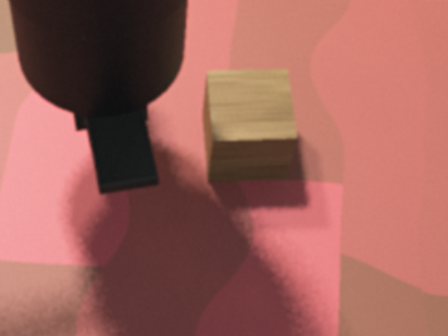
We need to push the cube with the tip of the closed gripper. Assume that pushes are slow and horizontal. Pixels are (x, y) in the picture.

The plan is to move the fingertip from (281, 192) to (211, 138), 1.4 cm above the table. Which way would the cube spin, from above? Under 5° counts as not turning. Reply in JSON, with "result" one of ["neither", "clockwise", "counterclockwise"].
{"result": "clockwise"}
